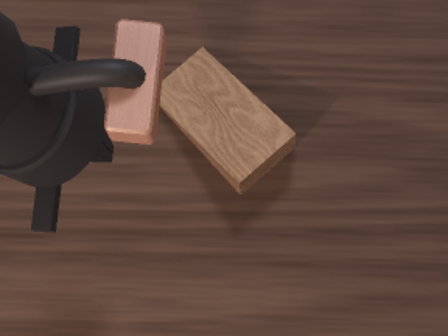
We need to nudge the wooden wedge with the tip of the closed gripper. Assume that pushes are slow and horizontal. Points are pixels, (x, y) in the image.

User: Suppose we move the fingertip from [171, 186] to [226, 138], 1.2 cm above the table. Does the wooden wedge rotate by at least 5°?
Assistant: No.
